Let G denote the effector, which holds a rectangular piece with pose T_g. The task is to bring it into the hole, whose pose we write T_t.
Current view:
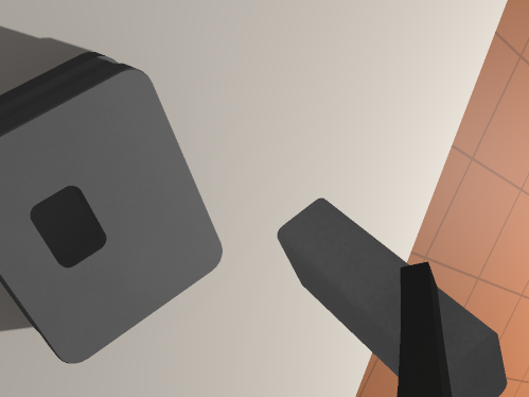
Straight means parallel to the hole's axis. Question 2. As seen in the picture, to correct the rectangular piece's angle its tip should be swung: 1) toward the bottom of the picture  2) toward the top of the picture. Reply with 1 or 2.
1
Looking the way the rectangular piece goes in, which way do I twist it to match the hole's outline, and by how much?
Clockwise, 8.5°
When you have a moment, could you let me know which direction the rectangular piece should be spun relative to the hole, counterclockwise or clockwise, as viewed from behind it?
Clockwise
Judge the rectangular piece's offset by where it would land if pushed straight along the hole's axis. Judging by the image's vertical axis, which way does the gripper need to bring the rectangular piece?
Down
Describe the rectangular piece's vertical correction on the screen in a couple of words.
Move it down
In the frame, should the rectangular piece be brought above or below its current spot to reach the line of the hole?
Below
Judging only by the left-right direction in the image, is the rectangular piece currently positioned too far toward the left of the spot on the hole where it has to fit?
No
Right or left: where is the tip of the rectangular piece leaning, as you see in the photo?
right
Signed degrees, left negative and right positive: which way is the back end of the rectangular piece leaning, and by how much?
-3.9°
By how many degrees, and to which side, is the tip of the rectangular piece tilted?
3.9° to the right
